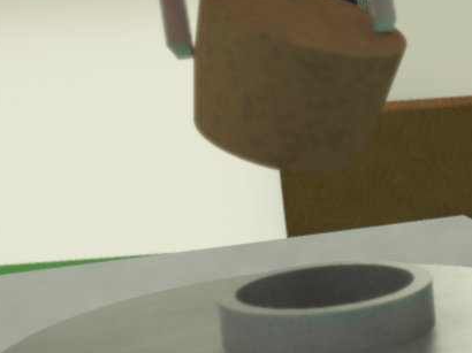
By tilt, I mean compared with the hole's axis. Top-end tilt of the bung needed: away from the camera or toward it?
The top end needs tilting 17° away from the camera.
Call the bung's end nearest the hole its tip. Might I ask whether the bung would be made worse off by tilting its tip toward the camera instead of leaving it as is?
No
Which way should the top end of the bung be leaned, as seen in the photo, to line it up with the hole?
Left
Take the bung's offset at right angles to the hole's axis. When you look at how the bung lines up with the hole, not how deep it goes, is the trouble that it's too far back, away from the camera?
No
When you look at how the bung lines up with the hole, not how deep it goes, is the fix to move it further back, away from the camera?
Yes
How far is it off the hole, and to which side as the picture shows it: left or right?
5.8 mm to the left
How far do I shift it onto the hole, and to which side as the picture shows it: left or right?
5.8 mm to the right
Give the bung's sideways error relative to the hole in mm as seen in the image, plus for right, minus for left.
-5.8 mm
